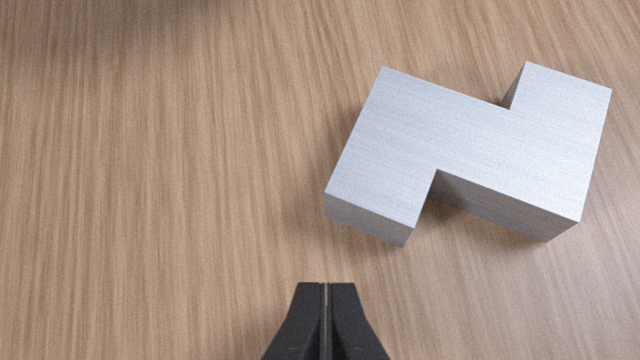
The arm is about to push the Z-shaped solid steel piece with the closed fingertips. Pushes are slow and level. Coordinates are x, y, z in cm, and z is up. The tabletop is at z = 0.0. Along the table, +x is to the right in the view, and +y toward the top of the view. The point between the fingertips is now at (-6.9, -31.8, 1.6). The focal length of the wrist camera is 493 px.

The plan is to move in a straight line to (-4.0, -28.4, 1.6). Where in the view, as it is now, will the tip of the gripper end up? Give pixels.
(418, 205)

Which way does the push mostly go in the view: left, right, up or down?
up

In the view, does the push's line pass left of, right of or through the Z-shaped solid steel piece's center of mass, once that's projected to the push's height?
Through it

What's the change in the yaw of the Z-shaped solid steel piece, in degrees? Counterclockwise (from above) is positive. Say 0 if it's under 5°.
0

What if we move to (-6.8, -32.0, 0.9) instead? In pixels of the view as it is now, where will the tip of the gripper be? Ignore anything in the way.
(330, 326)

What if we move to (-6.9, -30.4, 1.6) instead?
(325, 270)

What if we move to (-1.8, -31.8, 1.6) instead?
(501, 317)

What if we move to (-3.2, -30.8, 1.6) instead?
(449, 282)

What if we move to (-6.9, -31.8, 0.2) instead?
(324, 323)
